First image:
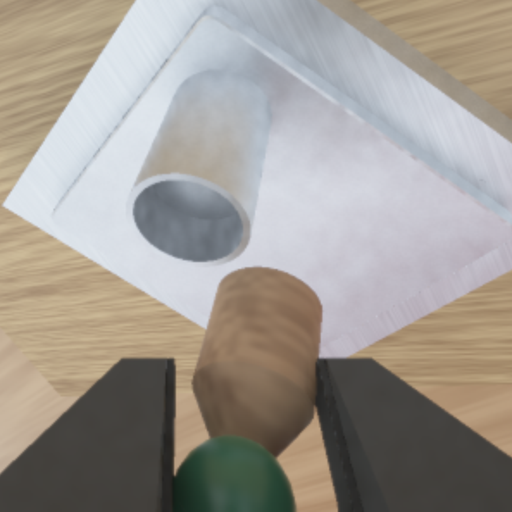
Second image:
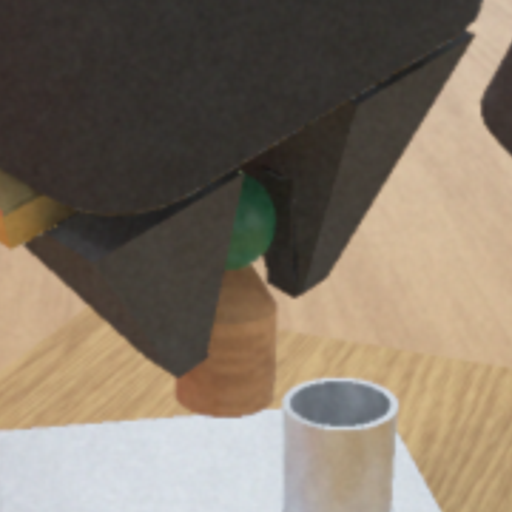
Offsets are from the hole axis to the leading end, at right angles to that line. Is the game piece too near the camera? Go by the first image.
No
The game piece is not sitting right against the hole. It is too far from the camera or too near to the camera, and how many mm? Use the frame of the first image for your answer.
Too far from the camera, by 14 mm.
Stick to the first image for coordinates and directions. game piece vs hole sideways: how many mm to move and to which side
16 mm, left
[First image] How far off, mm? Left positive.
-16 mm
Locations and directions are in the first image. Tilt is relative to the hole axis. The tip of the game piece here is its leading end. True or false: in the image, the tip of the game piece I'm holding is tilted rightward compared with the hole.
True
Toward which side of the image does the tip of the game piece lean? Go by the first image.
Right
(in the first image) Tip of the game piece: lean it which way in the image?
Left
